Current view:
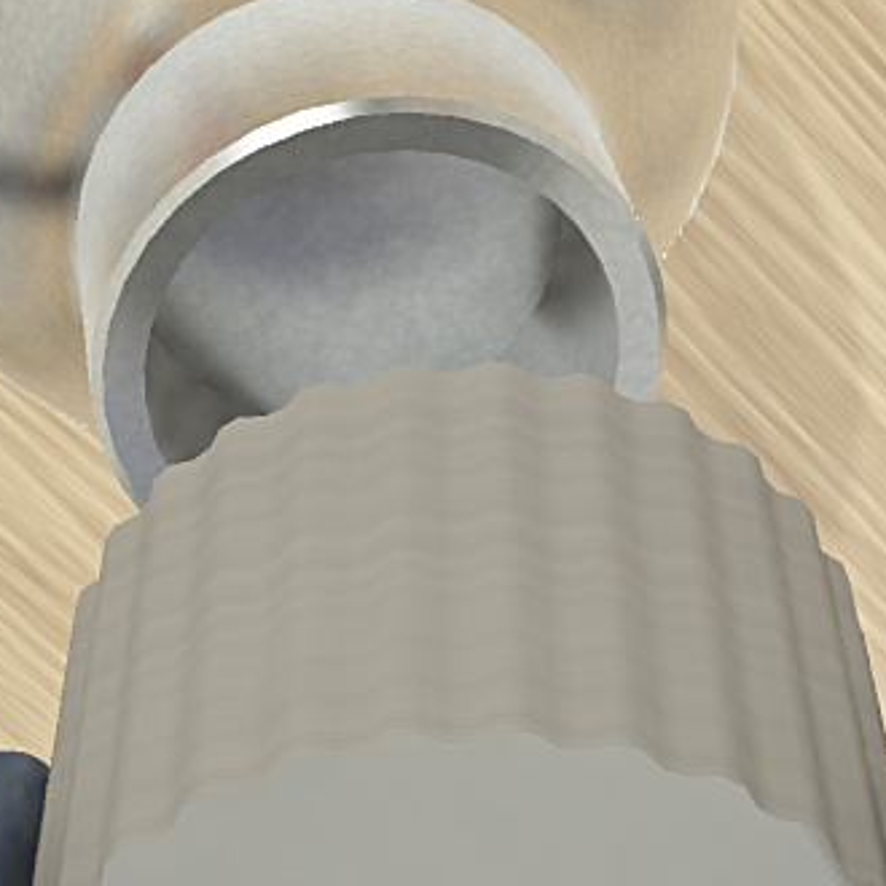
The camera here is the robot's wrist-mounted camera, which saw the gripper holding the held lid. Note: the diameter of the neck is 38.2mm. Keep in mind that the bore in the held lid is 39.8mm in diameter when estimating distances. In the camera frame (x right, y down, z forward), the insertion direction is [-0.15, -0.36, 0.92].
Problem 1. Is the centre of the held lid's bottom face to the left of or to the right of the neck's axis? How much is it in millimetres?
left, 0.5 mm
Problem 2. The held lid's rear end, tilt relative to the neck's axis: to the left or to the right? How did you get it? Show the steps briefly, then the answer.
Leading end at x=465, y=689
10 mm back along its center line: x=470, y=826
If it were straight, that would be at x=500, y=813
The difference has a component of 32.7 px to the left
At about 19.59 px/mm, that's 32.7 / 19.59 = 1.7 mm
Its rear end leans asin(1.7 / 10) = 10° that way, so its leading end points to the right
Answer: left
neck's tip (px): x=384, y=366
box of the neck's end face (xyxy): [103, 113, 657, 602]
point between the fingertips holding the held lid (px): x=470, y=828
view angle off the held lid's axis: 42°
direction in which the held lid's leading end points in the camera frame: [0.00, -0.43, 0.90]
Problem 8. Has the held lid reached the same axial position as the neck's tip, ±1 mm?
no
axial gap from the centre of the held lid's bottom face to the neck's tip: 32.2 mm
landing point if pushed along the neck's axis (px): x=378, y=376
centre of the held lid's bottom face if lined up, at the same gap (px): x=472, y=677
